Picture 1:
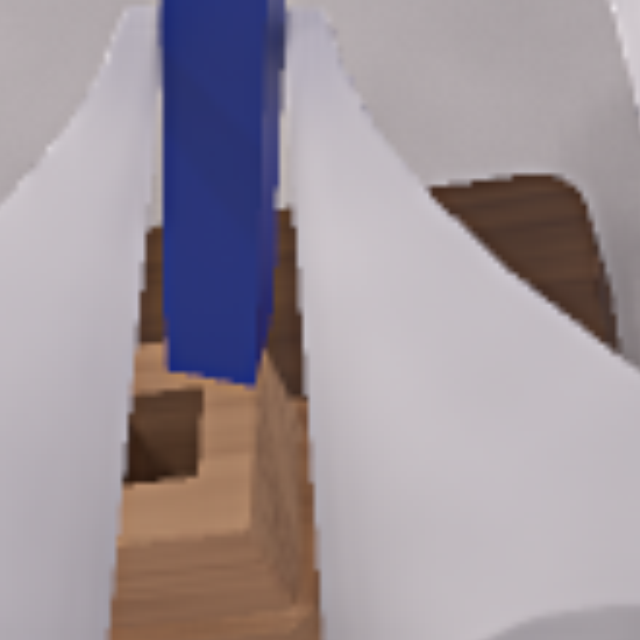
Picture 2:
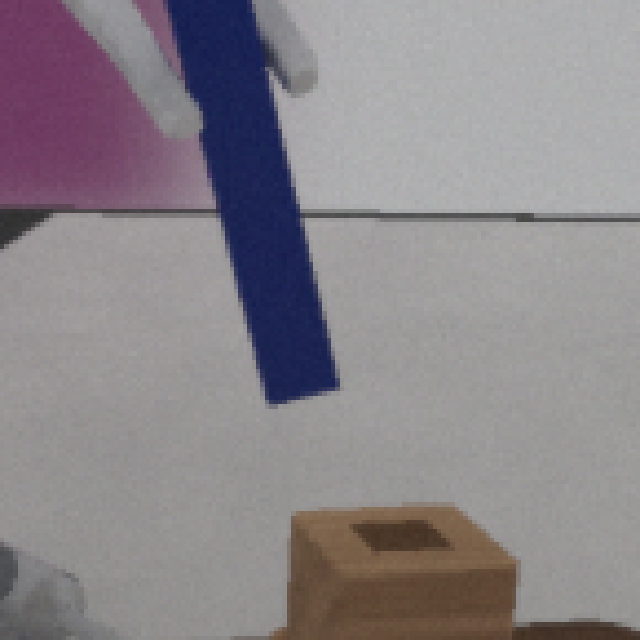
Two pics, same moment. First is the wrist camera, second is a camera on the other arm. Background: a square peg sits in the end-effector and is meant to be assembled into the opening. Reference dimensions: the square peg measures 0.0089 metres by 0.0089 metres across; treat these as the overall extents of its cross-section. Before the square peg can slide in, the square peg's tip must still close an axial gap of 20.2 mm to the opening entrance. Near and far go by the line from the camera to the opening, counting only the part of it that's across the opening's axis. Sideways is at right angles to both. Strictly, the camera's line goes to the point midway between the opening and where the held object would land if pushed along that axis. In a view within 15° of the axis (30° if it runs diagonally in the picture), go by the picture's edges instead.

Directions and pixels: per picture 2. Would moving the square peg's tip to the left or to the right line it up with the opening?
Right

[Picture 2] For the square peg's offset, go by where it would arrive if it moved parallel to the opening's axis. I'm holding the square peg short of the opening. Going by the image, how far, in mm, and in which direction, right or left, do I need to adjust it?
13.3 mm, right

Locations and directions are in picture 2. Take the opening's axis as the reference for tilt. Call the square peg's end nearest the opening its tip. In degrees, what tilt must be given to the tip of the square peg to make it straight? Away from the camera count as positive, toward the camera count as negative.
-10.1°

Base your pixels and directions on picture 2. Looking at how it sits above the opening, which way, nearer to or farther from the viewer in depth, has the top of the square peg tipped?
Toward the viewer

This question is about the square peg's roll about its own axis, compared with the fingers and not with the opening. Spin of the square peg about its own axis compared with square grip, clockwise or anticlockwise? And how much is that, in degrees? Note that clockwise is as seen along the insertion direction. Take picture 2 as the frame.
Clockwise, 12.1 deg

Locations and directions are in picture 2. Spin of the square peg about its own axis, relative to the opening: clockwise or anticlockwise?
Clockwise

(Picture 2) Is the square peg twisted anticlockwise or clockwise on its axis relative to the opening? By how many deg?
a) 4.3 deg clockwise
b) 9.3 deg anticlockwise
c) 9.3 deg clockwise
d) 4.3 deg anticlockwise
c
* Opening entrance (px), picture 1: (155, 435)
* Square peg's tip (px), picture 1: (219, 339)
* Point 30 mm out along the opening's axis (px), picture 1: (63, 279)
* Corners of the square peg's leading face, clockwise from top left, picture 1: (186, 293), (273, 309), (254, 387), (164, 369)
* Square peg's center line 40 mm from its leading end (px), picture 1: (224, 51)
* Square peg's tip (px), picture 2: (299, 384)
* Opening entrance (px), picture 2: (400, 535)
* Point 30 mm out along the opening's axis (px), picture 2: (417, 305)
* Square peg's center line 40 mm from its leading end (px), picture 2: (225, 77)
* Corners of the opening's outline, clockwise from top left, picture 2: (348, 524), (425, 519), (455, 548), (374, 552)
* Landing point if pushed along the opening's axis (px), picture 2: (292, 534)
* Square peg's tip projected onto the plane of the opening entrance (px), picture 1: (274, 443)
